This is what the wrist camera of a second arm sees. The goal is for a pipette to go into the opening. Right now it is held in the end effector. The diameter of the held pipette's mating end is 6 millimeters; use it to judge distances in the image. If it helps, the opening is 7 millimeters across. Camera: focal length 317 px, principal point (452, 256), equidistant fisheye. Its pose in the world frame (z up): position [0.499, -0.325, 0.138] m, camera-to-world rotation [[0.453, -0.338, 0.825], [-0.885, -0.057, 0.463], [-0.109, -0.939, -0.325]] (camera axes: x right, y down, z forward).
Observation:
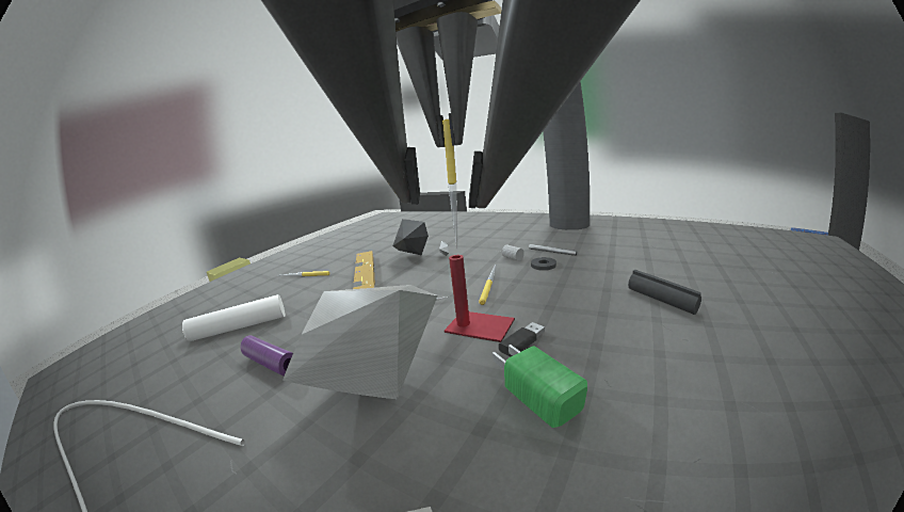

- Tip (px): (457, 248)
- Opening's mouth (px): (456, 257)
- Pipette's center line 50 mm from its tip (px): (452, 181)
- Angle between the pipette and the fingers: 2°
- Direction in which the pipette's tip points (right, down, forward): [0.08, 0.94, 0.35]
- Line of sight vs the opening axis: 71°
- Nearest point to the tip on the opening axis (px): (455, 248)
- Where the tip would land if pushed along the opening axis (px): (458, 257)
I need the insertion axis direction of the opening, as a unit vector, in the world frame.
[0.00, 0.00, -1.00]
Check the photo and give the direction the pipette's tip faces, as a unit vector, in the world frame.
[0.00, 0.04, -1.00]
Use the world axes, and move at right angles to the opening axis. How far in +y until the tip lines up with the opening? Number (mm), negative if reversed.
+1.8
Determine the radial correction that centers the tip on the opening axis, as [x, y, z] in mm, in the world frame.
[0.2, 1.8, 0.0]
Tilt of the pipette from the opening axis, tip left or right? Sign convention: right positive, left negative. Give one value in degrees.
-2
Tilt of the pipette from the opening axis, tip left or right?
Left
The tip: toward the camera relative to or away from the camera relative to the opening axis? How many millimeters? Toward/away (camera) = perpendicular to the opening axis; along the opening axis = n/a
Hard to tell from this view: somewhere between 9.0 mm toward and 2.0 mm away. I'd look again from closer, or from another side.
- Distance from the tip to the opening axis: 1.8 mm
